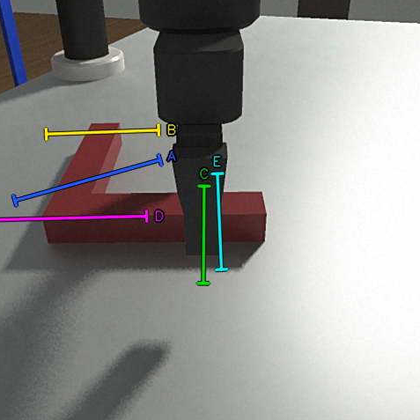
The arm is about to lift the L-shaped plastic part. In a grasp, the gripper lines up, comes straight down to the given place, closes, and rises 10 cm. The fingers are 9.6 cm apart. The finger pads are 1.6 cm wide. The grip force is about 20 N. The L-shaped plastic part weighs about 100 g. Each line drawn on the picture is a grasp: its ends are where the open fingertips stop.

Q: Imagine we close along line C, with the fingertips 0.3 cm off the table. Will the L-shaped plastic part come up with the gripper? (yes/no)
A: yes
